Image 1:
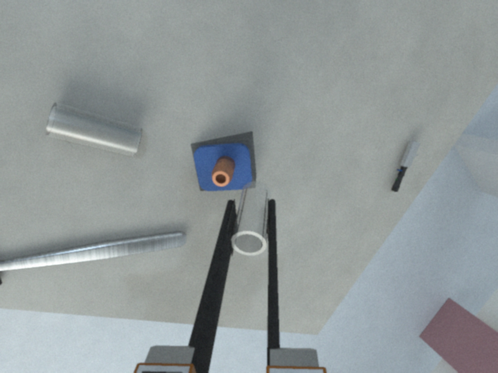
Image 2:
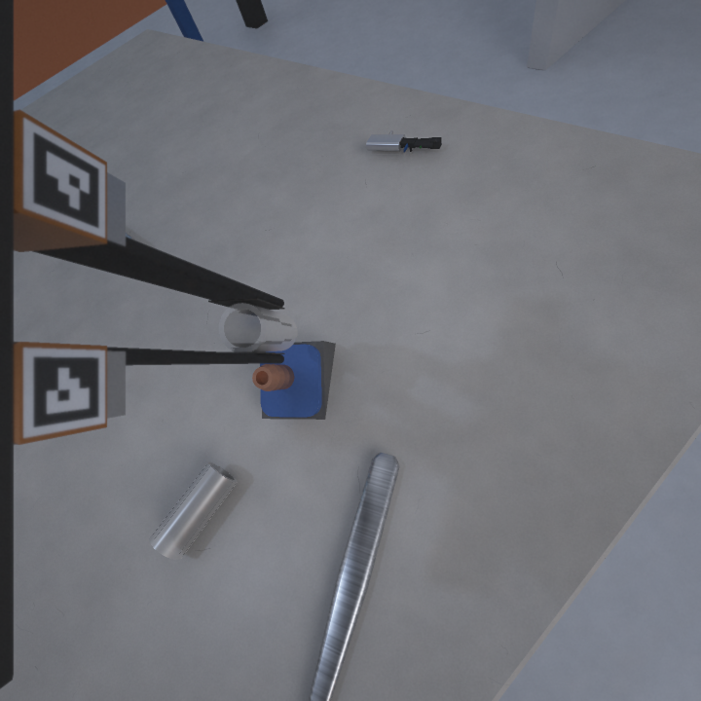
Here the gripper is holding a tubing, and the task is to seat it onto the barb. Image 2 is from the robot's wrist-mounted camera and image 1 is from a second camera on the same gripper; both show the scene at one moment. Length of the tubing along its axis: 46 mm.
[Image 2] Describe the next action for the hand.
Swing the tubing's tail end 3° toward the top of the picture and 9° further from the camera, pivoting on its leading end. Shift the tubing 2.50 cm toward the bottom of the picture and 0.86 cm further from the camera. Then push it straight on.
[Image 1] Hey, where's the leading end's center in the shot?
[256, 192]
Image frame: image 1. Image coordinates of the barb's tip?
[220, 178]
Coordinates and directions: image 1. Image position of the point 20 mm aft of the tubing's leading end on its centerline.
[253, 211]
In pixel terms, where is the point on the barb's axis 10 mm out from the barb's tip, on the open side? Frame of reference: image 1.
[218, 185]
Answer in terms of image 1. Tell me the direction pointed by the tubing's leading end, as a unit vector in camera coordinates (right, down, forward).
[0.08, -0.58, 0.81]
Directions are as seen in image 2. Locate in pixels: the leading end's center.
[279, 332]
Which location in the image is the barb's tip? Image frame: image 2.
[262, 377]
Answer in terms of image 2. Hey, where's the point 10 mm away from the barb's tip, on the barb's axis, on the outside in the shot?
[252, 378]
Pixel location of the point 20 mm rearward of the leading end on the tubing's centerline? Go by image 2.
[265, 330]
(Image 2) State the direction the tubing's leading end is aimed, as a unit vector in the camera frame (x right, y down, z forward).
[0.12, -0.05, 0.99]
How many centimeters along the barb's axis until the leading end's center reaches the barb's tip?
0.17 cm
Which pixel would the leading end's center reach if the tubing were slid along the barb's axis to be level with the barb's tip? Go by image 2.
[280, 332]
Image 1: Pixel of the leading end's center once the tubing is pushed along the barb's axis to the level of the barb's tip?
[256, 191]
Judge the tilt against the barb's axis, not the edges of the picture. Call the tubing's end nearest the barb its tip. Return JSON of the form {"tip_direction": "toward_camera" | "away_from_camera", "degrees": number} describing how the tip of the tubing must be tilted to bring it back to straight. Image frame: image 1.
{"tip_direction": "away_from_camera", "degrees": 9}
